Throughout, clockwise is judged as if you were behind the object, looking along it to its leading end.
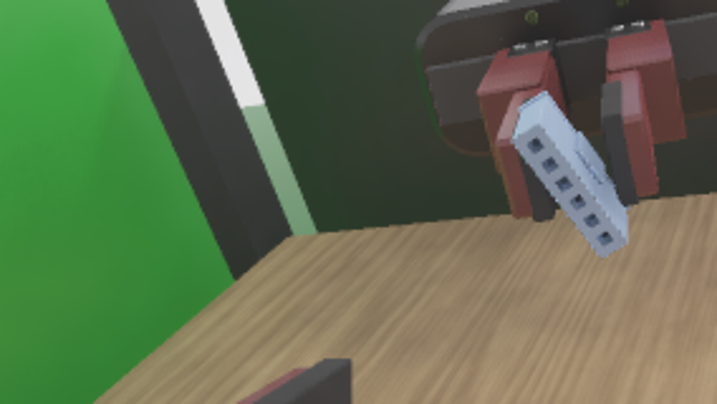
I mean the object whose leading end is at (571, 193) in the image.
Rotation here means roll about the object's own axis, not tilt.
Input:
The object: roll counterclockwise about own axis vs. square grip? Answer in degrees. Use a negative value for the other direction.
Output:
-23

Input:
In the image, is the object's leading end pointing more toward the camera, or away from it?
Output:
toward

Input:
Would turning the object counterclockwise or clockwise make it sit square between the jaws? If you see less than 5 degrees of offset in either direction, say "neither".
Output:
counterclockwise
